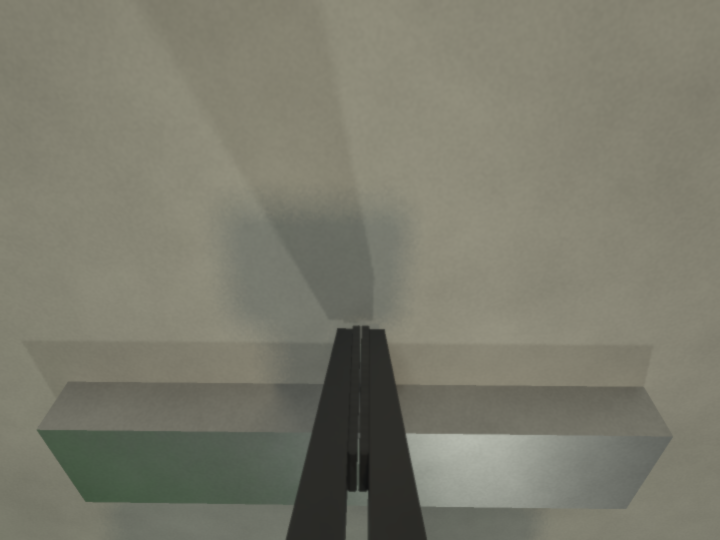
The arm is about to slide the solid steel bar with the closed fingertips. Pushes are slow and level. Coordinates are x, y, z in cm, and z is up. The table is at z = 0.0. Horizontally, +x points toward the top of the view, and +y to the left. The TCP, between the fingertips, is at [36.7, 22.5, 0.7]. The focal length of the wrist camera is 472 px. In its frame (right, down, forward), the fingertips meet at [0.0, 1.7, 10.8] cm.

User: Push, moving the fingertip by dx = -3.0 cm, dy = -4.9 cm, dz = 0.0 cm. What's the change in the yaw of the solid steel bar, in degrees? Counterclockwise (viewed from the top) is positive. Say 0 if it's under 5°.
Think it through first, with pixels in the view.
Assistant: The push goes from [360, 345] to [545, 427].
In the view, it goes mostly right.
The center of mass is at [353, 446].
The push's line passes above the center of mass.
Pushing right, above the center of mass, turns it clockwise.
Answer: -10
